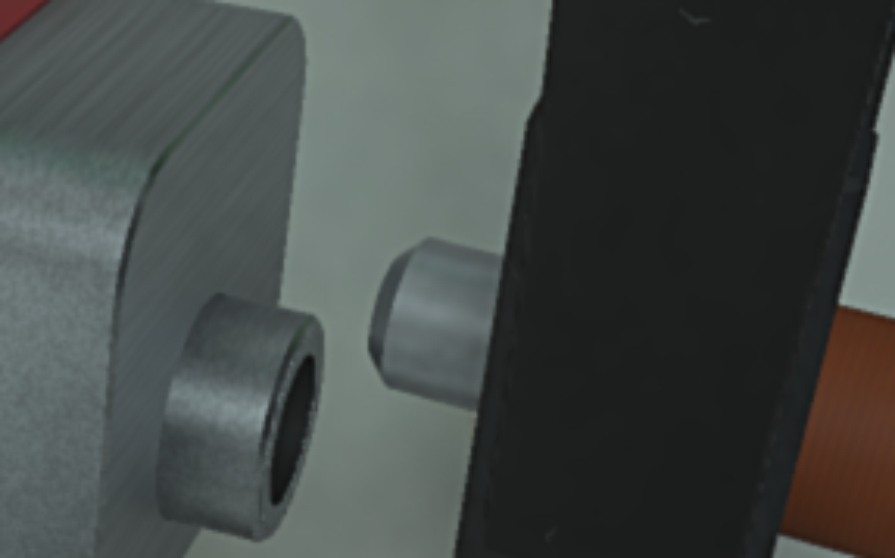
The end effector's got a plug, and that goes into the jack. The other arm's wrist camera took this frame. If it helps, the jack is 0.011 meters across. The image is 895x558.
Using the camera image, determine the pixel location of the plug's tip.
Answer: (387, 306)

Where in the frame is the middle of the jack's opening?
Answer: (292, 430)

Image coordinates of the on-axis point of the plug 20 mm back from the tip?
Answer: (684, 386)

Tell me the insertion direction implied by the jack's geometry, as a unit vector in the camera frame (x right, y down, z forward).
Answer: [-0.92, -0.23, 0.30]

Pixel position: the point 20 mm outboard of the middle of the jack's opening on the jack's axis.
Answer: (578, 497)

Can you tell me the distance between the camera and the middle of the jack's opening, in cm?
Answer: 16.1 cm

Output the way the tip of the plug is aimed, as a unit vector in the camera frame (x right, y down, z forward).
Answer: [-0.89, -0.28, 0.37]

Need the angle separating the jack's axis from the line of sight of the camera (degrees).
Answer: 79

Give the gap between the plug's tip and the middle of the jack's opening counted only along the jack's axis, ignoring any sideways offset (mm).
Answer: 5

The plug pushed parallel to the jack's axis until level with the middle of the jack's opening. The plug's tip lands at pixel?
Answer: (311, 290)

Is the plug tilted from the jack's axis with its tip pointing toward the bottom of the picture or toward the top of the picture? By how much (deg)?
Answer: 3° up

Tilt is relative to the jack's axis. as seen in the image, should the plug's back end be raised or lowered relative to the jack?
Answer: it should be raised.

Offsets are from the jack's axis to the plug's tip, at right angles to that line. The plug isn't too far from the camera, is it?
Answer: No, it isn't.

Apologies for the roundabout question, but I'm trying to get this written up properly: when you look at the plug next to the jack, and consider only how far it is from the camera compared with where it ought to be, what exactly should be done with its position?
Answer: Move it farther from the camera

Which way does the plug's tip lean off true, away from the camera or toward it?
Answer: Away

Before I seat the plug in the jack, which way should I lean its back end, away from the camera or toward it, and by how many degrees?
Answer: Away from the camera, by 4 degrees.
